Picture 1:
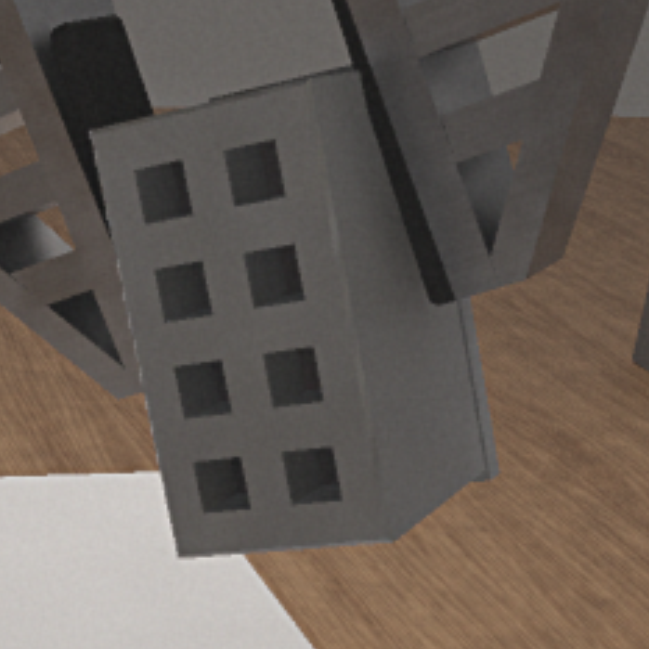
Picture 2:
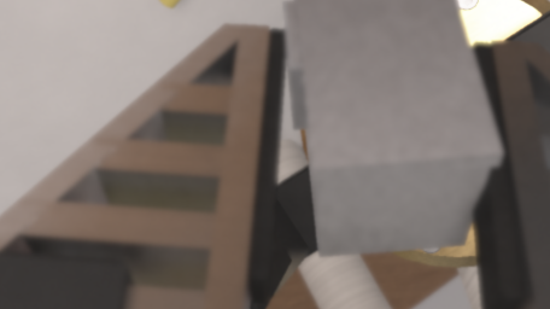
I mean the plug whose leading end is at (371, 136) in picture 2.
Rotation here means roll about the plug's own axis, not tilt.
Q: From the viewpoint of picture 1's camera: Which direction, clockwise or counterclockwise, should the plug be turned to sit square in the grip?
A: counterclockwise
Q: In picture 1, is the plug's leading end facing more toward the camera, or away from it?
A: toward
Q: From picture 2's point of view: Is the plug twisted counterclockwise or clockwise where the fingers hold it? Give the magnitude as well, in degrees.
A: 8° counterclockwise
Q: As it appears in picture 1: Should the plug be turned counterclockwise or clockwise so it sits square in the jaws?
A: counterclockwise
